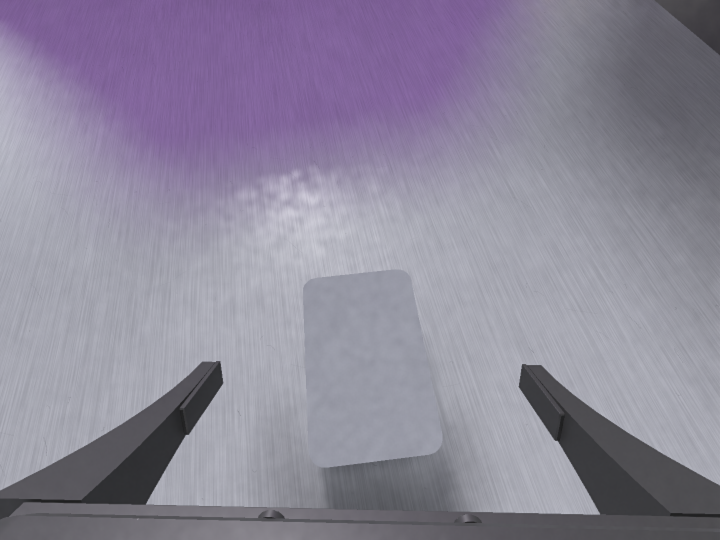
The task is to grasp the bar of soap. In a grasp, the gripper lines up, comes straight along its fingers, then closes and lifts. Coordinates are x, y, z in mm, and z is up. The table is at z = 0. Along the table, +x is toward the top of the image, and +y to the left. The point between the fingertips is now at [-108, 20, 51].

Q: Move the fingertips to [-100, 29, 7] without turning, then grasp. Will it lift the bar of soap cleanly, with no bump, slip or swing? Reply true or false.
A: true
